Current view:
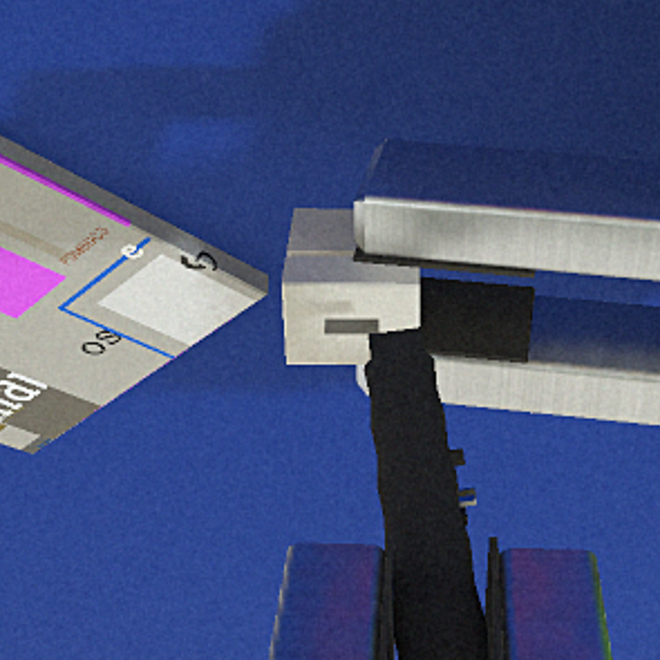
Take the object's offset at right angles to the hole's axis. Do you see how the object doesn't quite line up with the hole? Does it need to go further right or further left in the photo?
It needs to go further left.
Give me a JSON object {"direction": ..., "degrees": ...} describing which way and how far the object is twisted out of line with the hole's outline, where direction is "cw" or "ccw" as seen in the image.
{"direction": "ccw", "degrees": 5}
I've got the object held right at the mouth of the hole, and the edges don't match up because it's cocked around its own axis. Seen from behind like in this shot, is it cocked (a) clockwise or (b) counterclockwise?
b
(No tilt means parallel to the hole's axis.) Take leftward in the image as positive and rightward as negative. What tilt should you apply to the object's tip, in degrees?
-6°
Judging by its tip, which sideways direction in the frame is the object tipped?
Left
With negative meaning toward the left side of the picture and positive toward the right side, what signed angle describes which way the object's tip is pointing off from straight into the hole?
-6°
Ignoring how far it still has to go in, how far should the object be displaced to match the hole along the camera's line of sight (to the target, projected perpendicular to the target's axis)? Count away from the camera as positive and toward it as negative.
+4 mm
